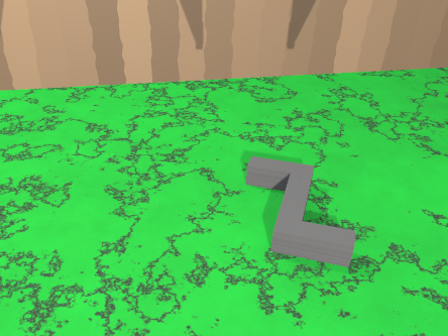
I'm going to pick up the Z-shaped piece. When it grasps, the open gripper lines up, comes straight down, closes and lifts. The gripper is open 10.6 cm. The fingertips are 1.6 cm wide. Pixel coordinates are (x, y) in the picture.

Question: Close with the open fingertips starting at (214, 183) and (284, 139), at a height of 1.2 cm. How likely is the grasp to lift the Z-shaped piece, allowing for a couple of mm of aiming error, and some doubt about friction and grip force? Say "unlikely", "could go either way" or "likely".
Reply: could go either way
